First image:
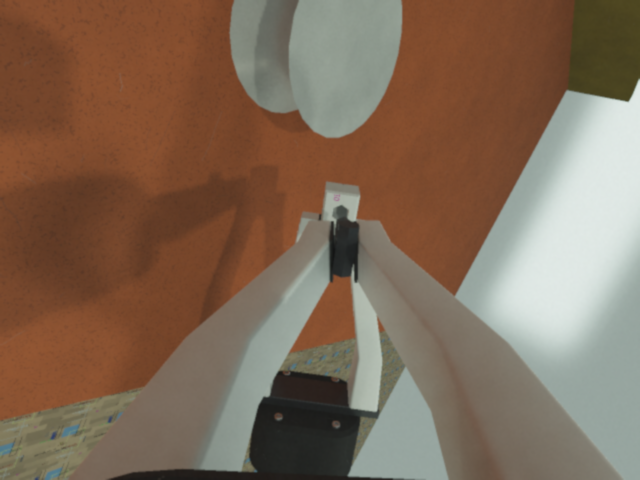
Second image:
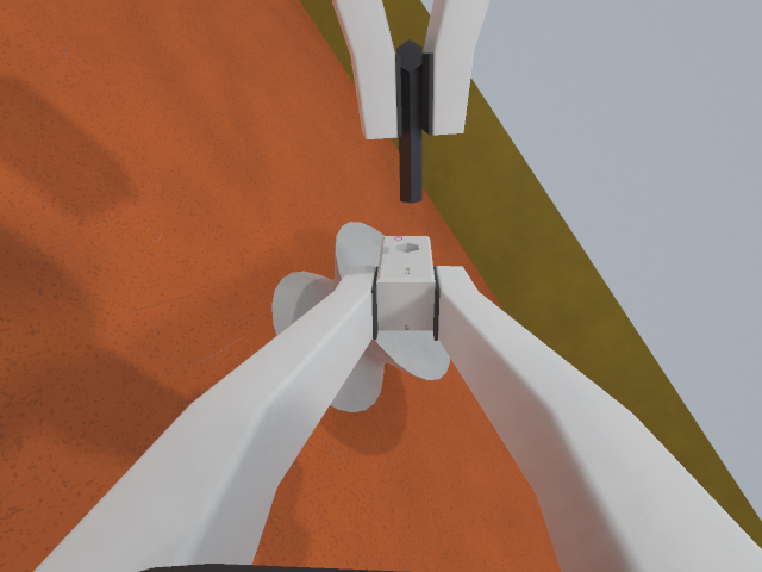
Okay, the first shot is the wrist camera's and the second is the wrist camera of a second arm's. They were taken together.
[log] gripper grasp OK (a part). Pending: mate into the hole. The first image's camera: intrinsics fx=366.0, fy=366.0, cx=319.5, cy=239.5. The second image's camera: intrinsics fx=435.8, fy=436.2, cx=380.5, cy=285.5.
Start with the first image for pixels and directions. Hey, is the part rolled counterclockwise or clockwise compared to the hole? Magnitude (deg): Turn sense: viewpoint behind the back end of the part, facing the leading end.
Counterclockwise, 1 degree
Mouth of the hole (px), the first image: (340, 213)
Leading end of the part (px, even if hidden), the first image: (343, 224)
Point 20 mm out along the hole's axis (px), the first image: (340, 226)
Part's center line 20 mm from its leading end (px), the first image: (343, 239)
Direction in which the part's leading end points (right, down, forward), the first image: [0.06, -0.37, 0.93]
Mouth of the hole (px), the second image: (406, 246)
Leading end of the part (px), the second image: (410, 200)
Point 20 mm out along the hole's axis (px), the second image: (407, 190)
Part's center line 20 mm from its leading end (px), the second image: (410, 137)
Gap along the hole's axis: 1.67 cm
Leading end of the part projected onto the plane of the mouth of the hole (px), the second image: (410, 246)
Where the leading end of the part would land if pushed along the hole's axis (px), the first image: (342, 213)
